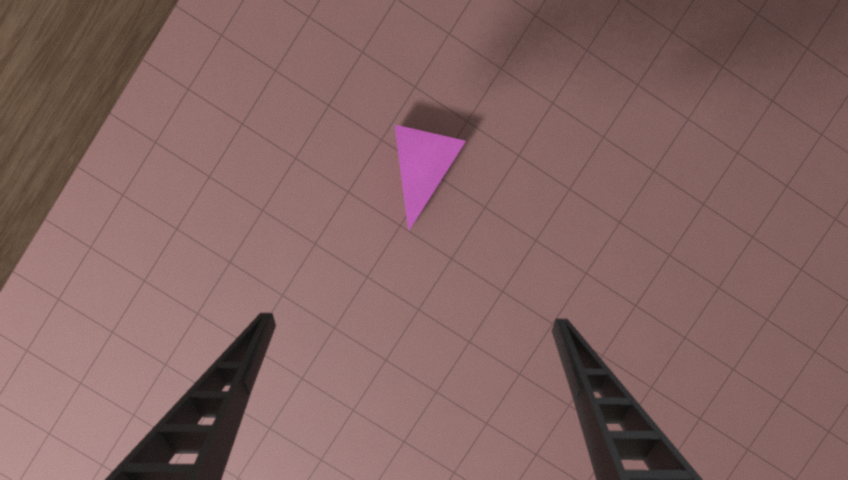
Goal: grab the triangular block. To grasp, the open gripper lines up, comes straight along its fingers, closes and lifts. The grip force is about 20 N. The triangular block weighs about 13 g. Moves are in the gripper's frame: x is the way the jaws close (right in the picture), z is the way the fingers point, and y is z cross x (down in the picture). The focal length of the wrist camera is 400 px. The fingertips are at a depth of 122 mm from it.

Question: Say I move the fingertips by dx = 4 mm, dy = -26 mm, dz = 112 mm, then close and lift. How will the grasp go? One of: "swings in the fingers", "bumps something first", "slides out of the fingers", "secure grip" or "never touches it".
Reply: never touches it

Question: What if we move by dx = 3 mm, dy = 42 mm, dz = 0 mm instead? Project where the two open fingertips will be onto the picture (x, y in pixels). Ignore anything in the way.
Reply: (304, 396) and (534, 400)

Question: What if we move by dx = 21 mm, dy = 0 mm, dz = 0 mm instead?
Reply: (345, 320) and (622, 326)

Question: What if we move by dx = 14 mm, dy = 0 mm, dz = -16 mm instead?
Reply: (310, 363) and (619, 369)

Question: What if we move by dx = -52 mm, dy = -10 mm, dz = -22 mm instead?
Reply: (23, 356) and (374, 362)
